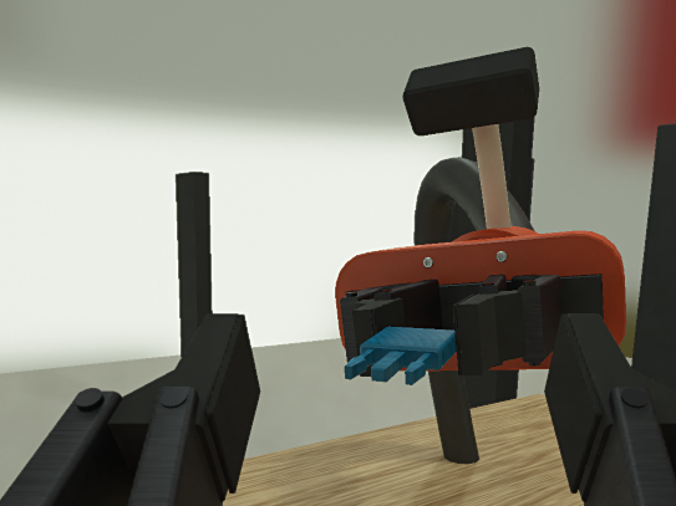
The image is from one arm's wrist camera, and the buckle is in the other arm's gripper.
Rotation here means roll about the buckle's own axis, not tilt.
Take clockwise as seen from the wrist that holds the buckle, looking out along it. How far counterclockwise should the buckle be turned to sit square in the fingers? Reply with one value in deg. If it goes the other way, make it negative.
-5
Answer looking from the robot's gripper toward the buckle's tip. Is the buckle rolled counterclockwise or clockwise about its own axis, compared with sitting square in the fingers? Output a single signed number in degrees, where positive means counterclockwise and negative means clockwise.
5
